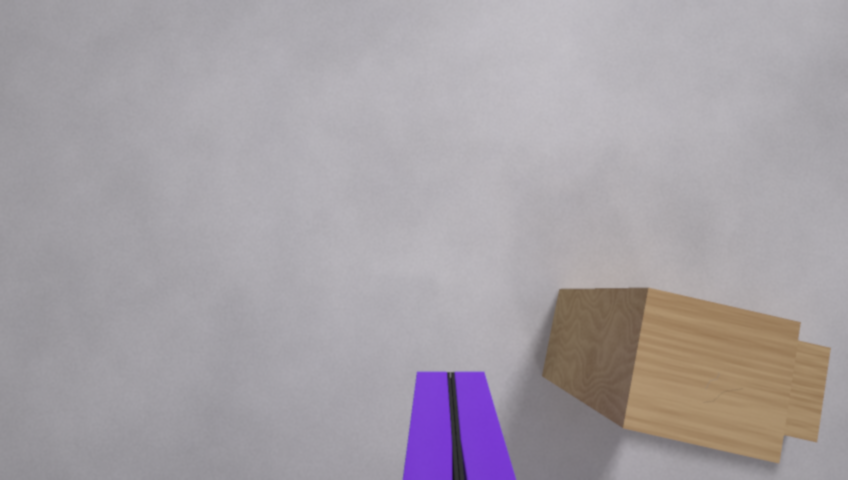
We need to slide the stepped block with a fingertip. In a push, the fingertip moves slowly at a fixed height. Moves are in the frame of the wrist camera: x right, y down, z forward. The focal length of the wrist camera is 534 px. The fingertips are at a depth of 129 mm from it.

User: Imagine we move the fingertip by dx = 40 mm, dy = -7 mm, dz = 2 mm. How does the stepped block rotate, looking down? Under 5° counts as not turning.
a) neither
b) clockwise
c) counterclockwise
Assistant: a
